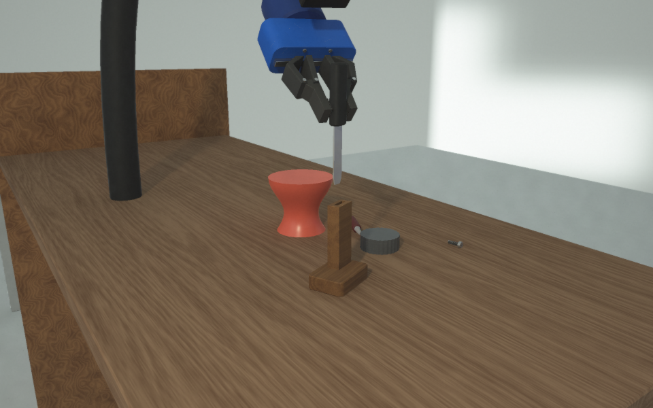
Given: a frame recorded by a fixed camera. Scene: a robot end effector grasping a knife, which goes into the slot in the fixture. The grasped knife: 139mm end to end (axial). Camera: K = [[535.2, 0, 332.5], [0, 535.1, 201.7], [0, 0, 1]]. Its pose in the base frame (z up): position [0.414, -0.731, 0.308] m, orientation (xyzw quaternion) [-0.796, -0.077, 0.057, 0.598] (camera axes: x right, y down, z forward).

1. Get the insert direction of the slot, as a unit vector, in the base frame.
[0.00, 0.00, -1.00]

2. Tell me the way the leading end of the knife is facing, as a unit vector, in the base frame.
[-0.01, 0.01, -1.00]
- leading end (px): (337, 184)
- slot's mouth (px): (339, 203)
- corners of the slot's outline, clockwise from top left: (333, 204), (342, 200), (345, 201), (337, 205)
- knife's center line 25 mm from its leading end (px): (337, 163)
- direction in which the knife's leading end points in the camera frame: [-0.01, 0.96, 0.28]
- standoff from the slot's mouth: 23.1 mm
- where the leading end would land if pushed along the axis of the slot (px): (337, 202)
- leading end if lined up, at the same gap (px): (339, 184)
